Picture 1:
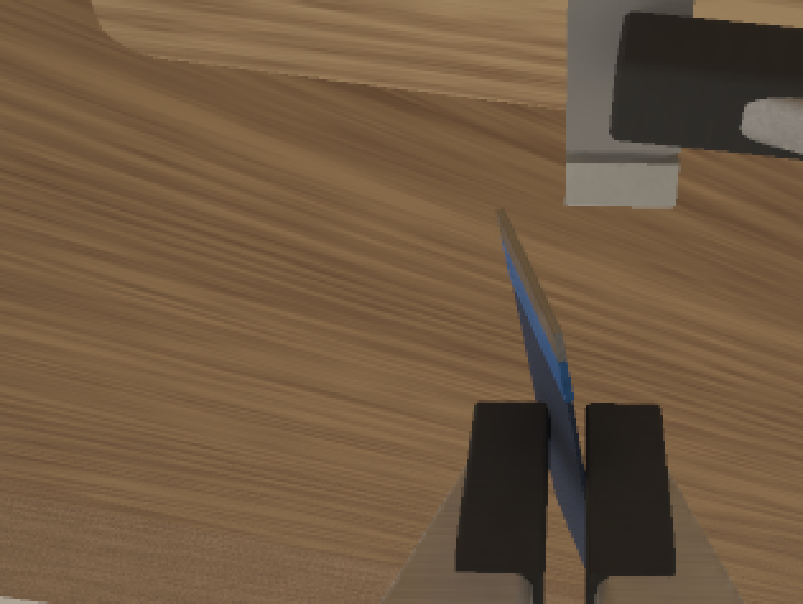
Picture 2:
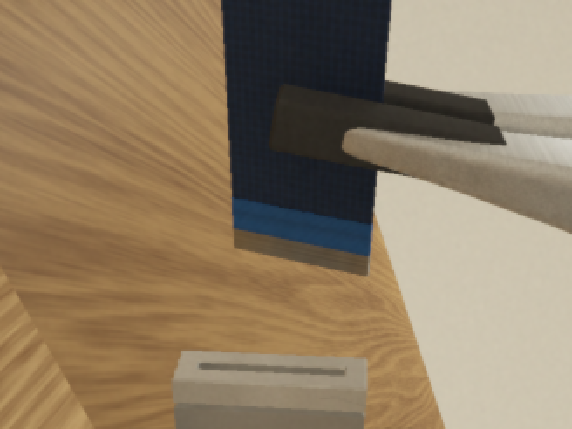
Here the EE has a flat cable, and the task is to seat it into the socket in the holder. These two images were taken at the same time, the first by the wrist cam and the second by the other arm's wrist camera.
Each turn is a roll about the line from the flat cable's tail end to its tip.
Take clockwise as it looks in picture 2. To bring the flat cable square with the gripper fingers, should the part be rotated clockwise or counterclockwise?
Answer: counterclockwise
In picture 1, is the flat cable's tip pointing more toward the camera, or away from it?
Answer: toward
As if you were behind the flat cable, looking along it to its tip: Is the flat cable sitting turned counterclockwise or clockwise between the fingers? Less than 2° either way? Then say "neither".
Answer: clockwise
